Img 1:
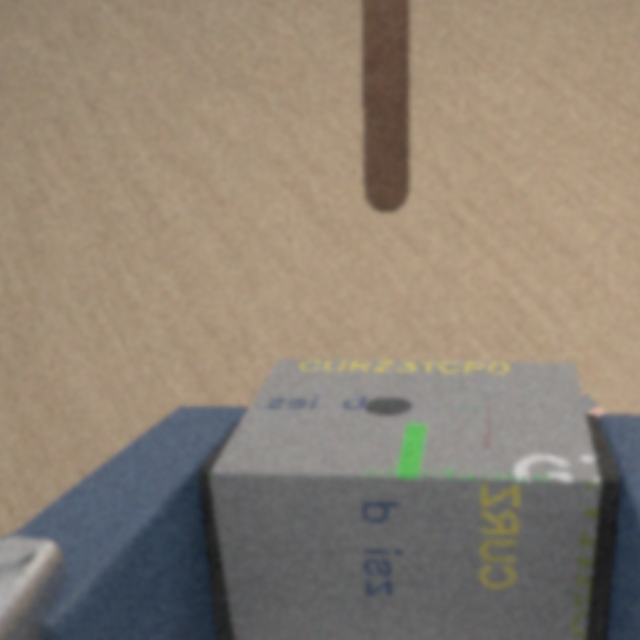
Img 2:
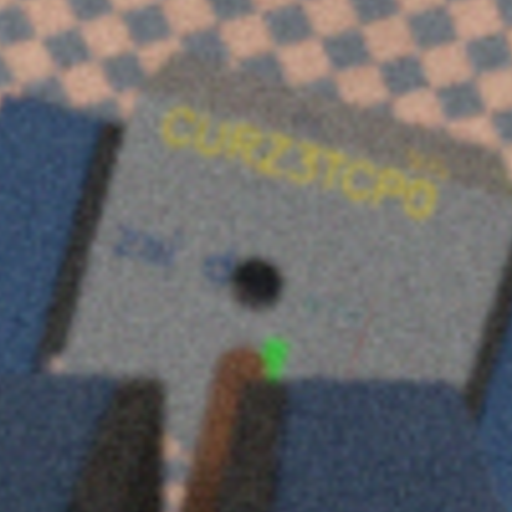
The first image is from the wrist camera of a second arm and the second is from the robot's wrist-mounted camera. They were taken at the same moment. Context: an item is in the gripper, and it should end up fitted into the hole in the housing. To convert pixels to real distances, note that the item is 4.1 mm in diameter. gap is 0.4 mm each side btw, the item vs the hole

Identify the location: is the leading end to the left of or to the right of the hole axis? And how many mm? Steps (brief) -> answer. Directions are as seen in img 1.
Leading end at (387, 212), hole at (388, 406)
Gap along the axis ≈ 19.9 mm
Pushed straight in, it lands at (391, 413)
Its miss has a component of 2.9 px to the right
Scale that way ≈ 10.11 px/mm
Offset = 2.9 / 10.11 = 0.3 mm
Final answer: right, 0.3 mm

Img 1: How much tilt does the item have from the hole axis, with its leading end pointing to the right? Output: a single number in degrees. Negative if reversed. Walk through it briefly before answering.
Leading end at (387, 212)
10 mm back along its center line: (385, 103)
If it were straight, that would be at (385, 103)
The difference has a component of 0.0 px to the right
At about 11.46 px/mm, that's 0.0 / 11.46 = 0.0 mm
Its rear end leans asin(0.0 / 10) = 0° that way
Final answer: 0

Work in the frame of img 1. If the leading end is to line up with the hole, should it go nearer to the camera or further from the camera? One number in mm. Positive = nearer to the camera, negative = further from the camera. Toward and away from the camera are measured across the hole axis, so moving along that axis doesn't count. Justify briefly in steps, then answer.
Img 1: leading end at (387, 212), hole at (388, 406)
Img 2: leading end at (242, 365), hole at (255, 284)
Let g be the gap along the axis, d the offset away from img 1's camera, and s the offset to the right in img 1
s ≈ 0.3 mm
In img 1 it looks 17.6 mm out along the axis: 0.92 g + 0.4 d = 17.6
In img 2 it looks 6.2 mm out along the axis: 0.22 g - 0.97 d - 0.04 s = 6.2
Solving: g = 19.9 mm, d = -1.9 mm
Final answer: -1.9

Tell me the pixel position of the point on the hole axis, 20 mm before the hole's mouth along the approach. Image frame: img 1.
(383, 208)

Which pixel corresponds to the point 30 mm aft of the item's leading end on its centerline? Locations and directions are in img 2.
(216, 494)

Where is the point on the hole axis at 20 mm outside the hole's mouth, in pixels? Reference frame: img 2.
(243, 342)

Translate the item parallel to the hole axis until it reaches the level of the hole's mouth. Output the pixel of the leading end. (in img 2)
(255, 305)
